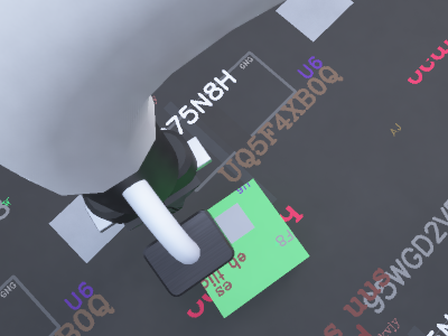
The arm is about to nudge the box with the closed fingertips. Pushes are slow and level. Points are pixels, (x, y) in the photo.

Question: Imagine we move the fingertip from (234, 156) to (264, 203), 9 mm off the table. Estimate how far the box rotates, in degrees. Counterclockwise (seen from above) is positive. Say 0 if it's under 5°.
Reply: -17

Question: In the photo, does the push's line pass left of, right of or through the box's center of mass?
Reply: Right of it

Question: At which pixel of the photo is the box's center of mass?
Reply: (240, 248)

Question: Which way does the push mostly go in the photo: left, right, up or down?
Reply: down
